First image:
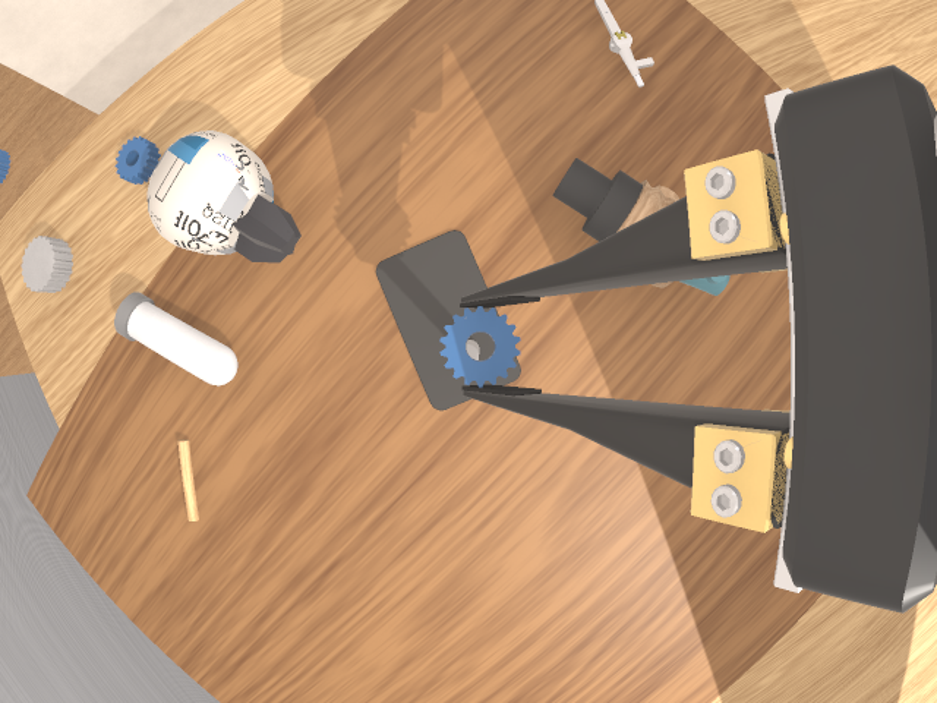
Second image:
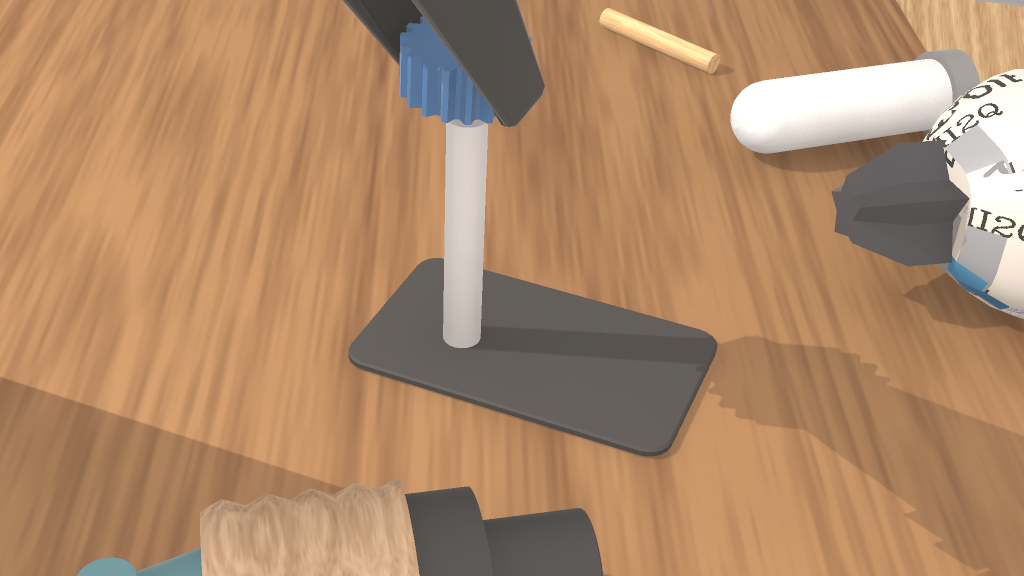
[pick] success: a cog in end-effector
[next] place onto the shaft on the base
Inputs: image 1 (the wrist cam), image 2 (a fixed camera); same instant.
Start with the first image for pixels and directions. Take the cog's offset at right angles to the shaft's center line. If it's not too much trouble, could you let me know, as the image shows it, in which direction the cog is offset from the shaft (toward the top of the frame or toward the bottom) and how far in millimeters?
Toward the top of the frame, 4.0 mm

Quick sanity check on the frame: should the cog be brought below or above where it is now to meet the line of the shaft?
Below

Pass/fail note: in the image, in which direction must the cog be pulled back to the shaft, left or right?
Left

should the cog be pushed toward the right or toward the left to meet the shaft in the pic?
toward the left

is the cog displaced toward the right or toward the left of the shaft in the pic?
toward the right

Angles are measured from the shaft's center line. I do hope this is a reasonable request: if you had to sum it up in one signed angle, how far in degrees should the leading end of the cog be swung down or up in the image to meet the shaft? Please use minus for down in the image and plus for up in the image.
+2°
